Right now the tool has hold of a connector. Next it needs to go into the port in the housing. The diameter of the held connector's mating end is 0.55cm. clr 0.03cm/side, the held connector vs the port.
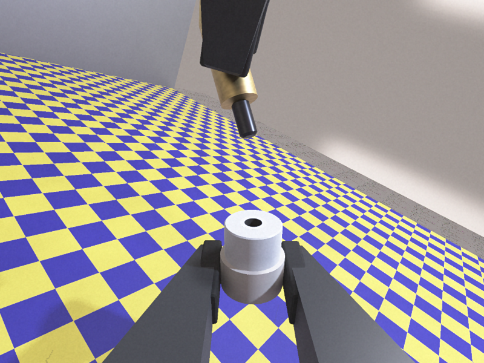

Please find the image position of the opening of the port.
(253, 222)
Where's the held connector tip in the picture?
(249, 136)
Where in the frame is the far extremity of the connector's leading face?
(250, 137)
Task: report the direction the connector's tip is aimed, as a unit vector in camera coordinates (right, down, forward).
[0.27, 0.96, -0.06]
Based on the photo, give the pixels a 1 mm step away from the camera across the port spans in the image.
1.5
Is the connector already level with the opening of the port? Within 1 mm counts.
no
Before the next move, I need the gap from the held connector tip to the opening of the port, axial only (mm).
28.7 mm
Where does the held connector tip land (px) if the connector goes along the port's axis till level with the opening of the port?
(247, 222)
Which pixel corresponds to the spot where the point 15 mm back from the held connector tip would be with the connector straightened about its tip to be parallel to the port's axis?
(250, 82)
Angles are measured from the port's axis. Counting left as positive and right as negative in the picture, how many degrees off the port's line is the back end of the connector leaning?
17.0°
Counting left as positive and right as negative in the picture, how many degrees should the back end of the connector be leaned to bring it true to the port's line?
-17.0°
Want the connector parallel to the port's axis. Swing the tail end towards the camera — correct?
yes
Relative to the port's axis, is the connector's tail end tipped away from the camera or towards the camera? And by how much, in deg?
away, 24.1 degrees
